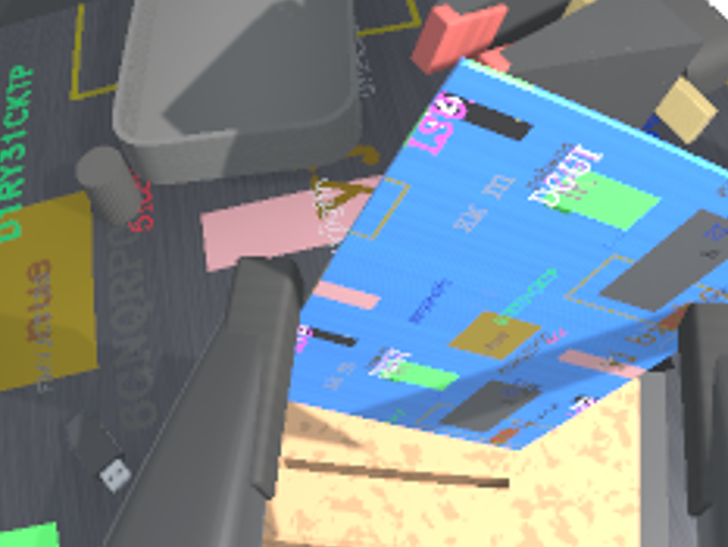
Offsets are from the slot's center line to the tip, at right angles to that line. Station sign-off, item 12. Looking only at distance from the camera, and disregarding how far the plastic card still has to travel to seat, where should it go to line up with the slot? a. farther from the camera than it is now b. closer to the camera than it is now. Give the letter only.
a
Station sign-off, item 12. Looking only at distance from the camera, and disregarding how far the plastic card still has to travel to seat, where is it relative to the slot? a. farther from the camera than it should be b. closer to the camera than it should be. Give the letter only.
b
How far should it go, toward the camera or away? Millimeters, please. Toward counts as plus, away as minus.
-2 mm
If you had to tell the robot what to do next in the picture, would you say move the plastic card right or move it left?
I'd say move it left.
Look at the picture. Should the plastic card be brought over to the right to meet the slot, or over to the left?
left
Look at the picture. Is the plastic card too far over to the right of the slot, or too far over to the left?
right
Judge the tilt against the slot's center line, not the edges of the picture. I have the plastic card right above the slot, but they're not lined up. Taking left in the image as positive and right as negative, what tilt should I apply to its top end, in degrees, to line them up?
24°
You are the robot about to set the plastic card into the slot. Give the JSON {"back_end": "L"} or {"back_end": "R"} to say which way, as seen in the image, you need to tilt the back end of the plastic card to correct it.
{"back_end": "L"}
